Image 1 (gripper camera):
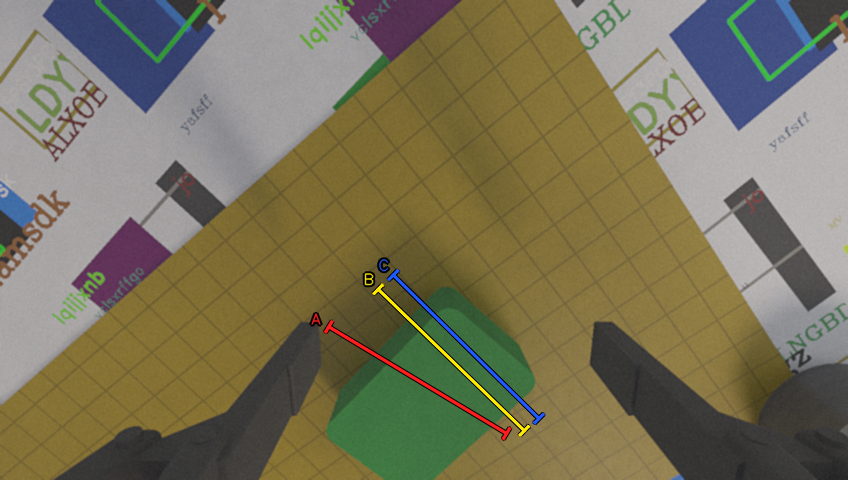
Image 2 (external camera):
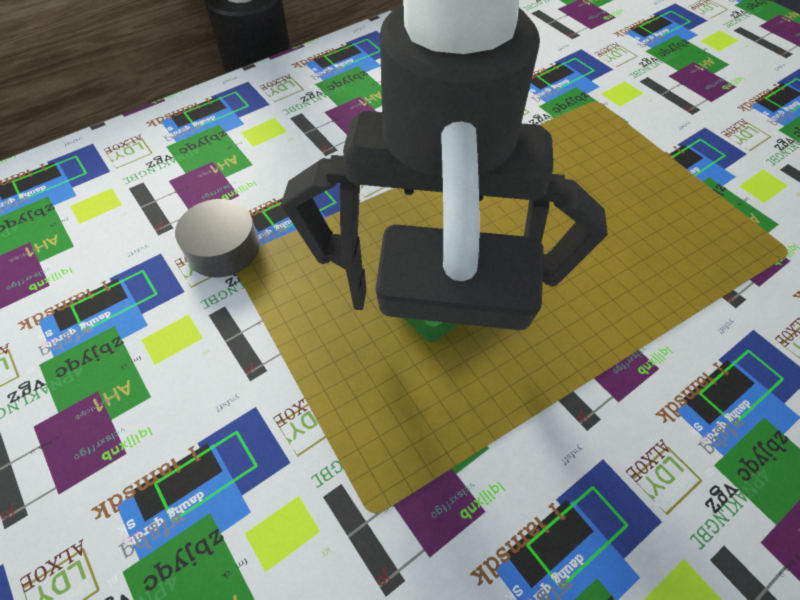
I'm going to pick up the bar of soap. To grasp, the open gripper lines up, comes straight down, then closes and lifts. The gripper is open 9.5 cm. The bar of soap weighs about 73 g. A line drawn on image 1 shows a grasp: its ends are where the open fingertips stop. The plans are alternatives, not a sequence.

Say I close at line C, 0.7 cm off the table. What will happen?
It's held firmly, and lifts cleanly.

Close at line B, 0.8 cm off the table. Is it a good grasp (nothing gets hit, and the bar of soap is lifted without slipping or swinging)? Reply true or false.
true
